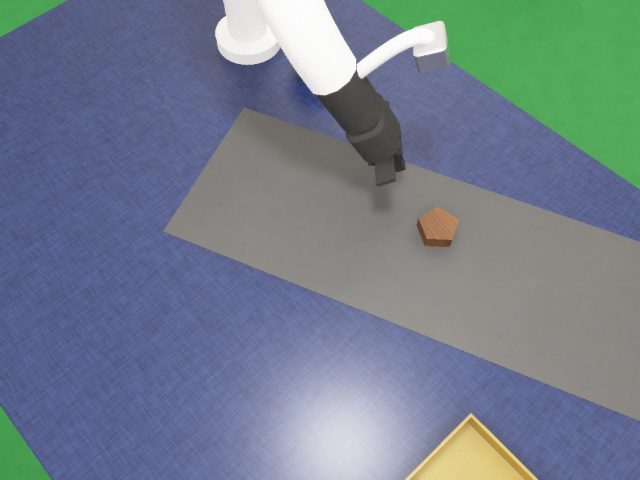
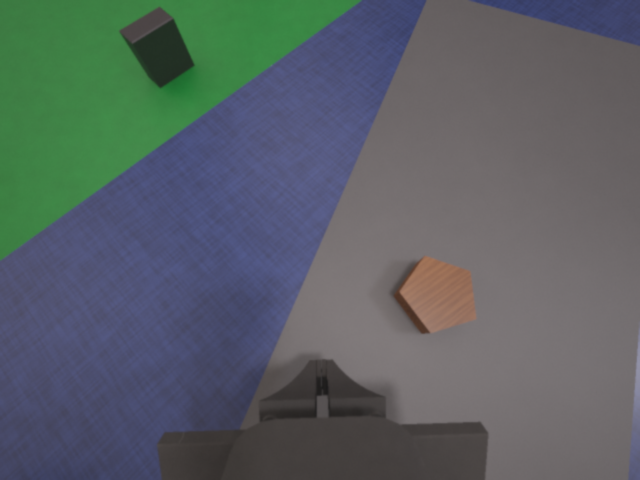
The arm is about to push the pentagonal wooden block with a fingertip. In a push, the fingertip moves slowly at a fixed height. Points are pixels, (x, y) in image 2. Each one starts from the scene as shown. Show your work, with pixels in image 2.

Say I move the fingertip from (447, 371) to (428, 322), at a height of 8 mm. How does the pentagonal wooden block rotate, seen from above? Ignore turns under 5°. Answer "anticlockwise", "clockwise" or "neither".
Center of mass: (435, 295)
Looking along the push, its line passes 10 mm left of the center of mass.
Pushing on the left turns it clockwise.
Answer: clockwise

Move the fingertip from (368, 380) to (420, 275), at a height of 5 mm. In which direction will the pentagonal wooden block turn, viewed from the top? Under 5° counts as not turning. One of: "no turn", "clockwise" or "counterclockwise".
Center of mass: (435, 295)
Looking along the push, its line passes 13 mm left of the center of mass.
Pushing on the left turns it clockwise.
Answer: clockwise

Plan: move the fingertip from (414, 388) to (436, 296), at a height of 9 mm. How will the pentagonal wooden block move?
Center of mass: (435, 295)
Looking along the push, its line passes 1 mm right of the center of mass.
That leaves almost no lever to turn it.
Answer: It slides along with almost no turn.

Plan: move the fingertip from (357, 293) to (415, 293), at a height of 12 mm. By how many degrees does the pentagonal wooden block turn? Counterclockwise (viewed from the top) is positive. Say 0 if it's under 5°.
Center of mass: (435, 295)
The line of the push goes through the center of mass.
That leaves almost no lever to turn it.
Answer: 0

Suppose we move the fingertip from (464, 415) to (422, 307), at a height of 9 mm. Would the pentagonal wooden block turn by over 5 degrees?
Center of mass: (435, 295)
Looking along the push, its line passes 10 mm left of the center of mass.
Pushing on the left turns it clockwise.
Answer: Yes.
